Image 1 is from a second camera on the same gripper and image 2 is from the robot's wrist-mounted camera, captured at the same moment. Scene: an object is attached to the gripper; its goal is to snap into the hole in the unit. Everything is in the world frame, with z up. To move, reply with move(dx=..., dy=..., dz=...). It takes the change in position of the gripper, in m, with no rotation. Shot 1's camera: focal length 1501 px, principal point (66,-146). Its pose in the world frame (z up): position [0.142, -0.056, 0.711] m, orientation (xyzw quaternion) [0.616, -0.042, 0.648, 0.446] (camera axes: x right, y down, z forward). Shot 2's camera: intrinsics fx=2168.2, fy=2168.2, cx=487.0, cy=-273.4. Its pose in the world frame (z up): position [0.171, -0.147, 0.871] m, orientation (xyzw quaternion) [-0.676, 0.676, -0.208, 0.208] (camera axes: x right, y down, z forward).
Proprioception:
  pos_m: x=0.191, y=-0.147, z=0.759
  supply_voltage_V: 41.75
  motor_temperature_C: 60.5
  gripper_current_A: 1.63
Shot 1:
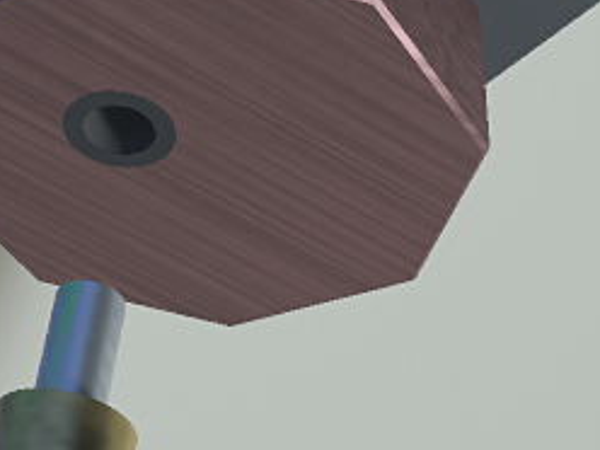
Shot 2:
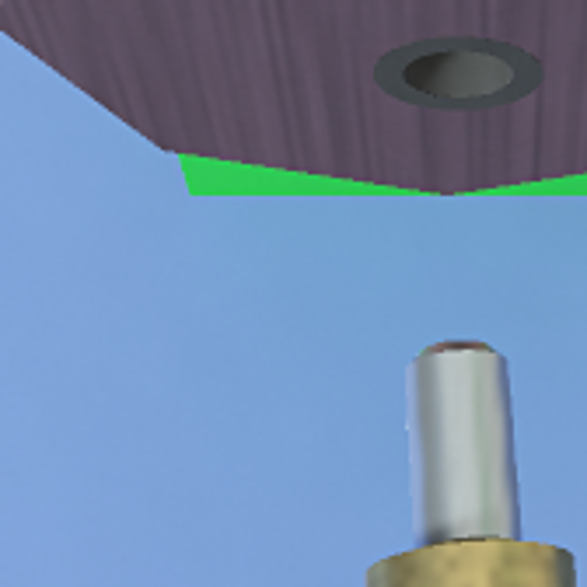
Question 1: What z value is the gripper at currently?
0.759
